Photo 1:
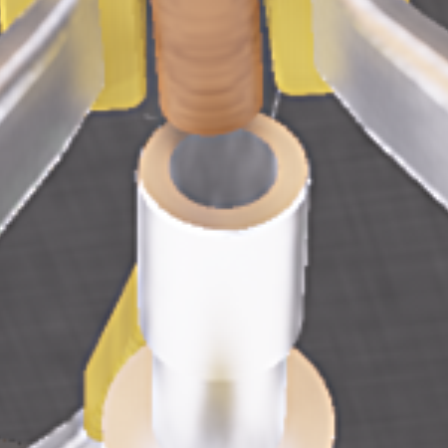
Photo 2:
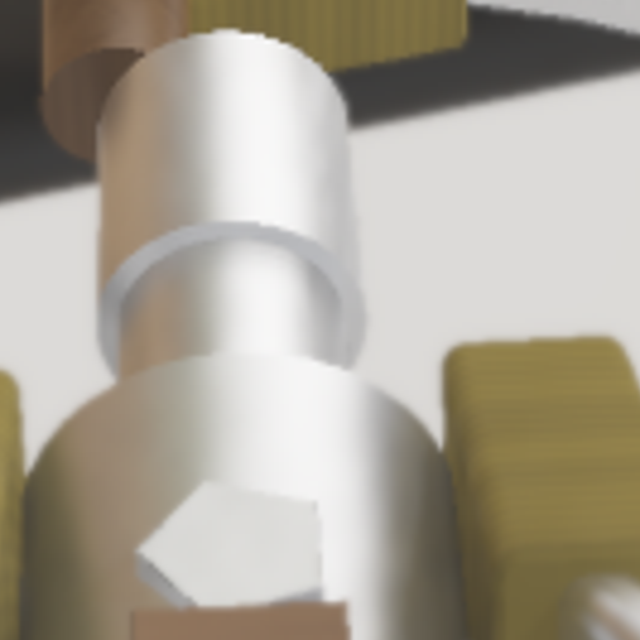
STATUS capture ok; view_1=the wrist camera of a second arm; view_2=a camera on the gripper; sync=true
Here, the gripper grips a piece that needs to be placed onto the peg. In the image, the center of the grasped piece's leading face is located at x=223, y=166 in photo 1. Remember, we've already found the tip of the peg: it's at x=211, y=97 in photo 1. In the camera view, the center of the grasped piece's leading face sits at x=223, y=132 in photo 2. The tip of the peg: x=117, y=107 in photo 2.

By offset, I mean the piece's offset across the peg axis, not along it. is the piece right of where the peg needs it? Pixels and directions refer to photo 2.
yes
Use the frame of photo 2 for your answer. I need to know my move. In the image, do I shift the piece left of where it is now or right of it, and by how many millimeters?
Left of it, 6.7 mm
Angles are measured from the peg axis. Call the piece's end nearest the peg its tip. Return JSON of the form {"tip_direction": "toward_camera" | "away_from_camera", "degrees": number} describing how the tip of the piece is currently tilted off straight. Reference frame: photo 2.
{"tip_direction": "away_from_camera", "degrees": 4}
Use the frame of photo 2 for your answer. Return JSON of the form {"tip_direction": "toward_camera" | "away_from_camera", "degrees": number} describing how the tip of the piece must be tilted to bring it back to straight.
{"tip_direction": "toward_camera", "degrees": 4}
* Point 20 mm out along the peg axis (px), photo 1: x=221, y=249
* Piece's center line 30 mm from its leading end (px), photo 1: x=218, y=386
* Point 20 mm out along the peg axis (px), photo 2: x=119, y=324
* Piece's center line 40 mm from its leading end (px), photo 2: x=241, y=587
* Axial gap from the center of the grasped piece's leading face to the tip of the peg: 2.1 mm
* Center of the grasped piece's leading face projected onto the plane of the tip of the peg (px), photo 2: x=222, y=110
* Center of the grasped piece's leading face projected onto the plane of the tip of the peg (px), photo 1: x=222, y=149
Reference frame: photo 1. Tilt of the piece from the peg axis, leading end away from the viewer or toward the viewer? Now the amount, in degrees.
0 degrees
